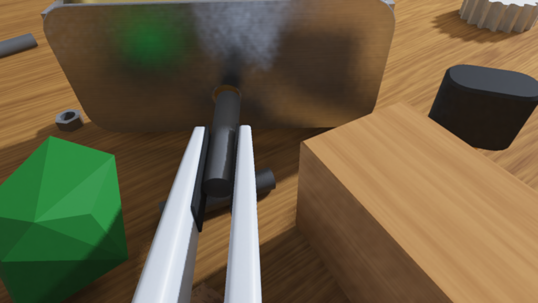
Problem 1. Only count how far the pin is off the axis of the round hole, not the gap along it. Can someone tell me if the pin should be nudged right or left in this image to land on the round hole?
It should be nudged left.
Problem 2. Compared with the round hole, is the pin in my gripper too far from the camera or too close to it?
It's too close to the camera.
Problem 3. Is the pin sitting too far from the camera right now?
No
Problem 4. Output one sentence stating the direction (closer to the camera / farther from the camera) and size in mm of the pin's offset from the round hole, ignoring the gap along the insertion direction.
The pin is 3 mm closer to the camera.
